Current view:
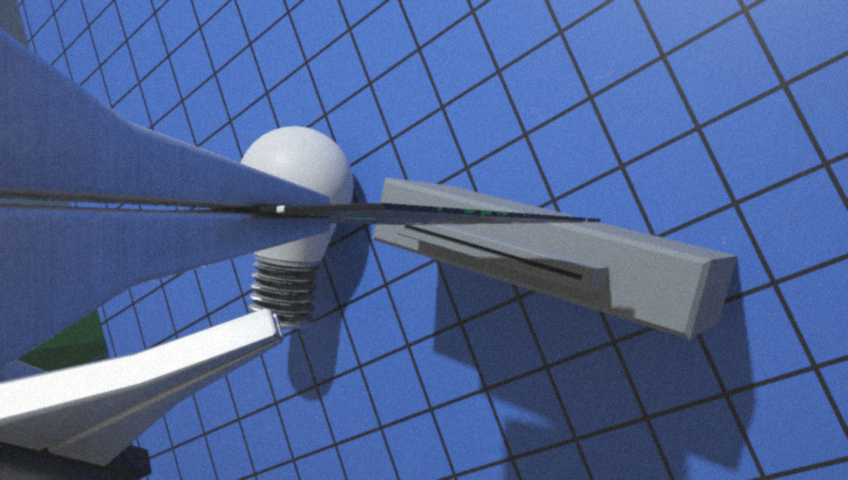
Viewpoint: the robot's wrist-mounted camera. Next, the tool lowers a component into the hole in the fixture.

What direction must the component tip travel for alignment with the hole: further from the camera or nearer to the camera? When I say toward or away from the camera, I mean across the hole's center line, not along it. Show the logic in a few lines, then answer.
Tip at (494, 222), hole at (486, 249)
Gap along the axis ≈ 8.9 mm
Pushed straight in, it lands at (510, 222)
Its miss has a component of 23.5 px nearer to the camera
Scale that way ≈ 3.41 px/mm
Offset = 23.5 / 3.41 = 6.9 mm
=> Further
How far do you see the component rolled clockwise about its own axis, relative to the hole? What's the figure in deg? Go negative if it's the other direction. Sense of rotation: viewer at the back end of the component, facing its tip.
-14
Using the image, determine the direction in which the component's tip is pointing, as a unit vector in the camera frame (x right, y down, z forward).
[0.53, 0.00, 0.85]
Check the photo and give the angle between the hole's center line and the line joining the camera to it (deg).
27
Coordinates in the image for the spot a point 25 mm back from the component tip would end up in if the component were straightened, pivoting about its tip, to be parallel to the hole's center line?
(444, 220)
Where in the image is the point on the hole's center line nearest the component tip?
(470, 250)
